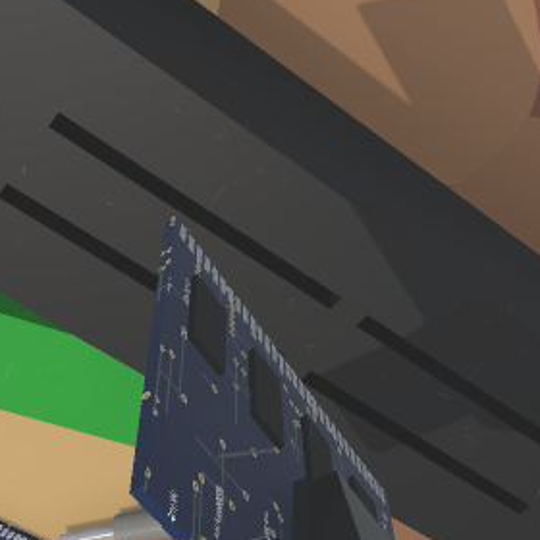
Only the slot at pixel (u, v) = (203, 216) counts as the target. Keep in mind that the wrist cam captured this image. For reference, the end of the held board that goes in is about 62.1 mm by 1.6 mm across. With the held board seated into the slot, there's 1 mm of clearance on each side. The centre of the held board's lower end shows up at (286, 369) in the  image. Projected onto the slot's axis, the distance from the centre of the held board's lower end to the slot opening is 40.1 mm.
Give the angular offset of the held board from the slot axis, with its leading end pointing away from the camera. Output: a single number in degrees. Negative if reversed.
+3

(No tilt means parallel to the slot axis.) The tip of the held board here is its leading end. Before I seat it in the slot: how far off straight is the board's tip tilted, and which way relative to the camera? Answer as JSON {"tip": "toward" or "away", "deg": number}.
{"tip": "away", "deg": 3}

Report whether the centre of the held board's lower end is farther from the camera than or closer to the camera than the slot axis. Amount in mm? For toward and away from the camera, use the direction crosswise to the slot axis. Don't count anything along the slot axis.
Farther, 1 mm

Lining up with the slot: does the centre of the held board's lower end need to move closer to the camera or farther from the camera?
Closer

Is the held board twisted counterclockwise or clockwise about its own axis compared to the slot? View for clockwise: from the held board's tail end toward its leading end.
Clockwise

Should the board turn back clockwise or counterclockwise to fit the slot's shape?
counterclockwise
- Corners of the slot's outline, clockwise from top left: (58, 112), (341, 297), (330, 309), (48, 126)
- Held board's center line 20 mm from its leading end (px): (293, 462)
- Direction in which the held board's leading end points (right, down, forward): [-0.09, -0.46, 0.88]
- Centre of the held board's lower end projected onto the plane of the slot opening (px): (290, 231)
